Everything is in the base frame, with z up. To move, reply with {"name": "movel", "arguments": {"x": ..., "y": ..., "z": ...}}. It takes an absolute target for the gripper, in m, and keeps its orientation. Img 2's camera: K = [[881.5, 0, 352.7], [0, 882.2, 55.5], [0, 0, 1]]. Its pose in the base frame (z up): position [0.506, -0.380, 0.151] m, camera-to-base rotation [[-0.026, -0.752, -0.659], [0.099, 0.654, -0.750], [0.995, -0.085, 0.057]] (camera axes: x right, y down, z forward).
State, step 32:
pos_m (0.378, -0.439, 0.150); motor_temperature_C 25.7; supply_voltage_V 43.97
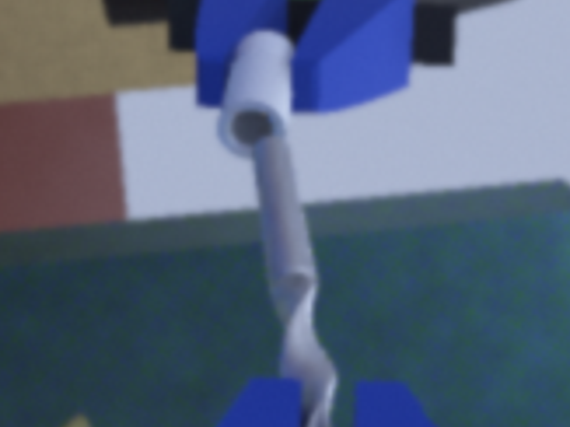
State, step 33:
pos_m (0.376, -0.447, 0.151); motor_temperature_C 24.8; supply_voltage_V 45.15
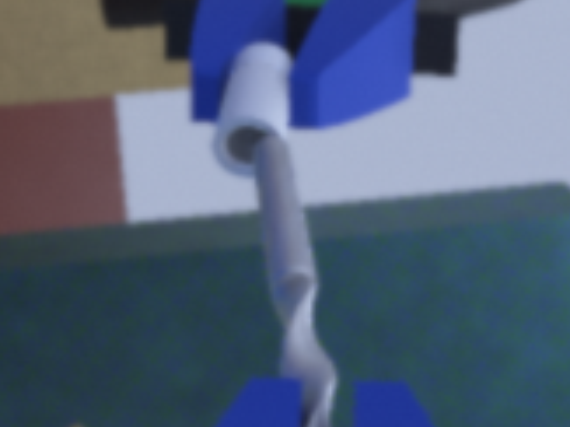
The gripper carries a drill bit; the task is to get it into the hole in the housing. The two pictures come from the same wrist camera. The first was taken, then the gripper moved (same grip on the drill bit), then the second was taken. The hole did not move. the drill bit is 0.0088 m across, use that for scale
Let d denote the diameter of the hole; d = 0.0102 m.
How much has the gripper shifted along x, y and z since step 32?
(-0.002, -0.008, 0.001)
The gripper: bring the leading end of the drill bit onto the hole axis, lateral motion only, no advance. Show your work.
Now at (0.376, -0.447, 0.151)
Move by (0.000, -0.001, -0.005)
x: 0.376 + 0.000 = 0.376
y: -0.447 - 0.001 = -0.448
z: 0.151 - 0.005 = 0.146
=> {"name": "movel", "arguments": {"x": 0.376, "y": -0.448, "z": 0.146}}
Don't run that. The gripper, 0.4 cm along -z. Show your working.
Now at (0.376, -0.447, 0.151)
Move by (0.000, 0.000, -0.004)
x: 0.376 + 0.000 = 0.376
y: -0.447 + 0.000 = -0.447
z: 0.151 - 0.004 = 0.147
=> {"name": "movel", "arguments": {"x": 0.376, "y": -0.447, "z": 0.147}}
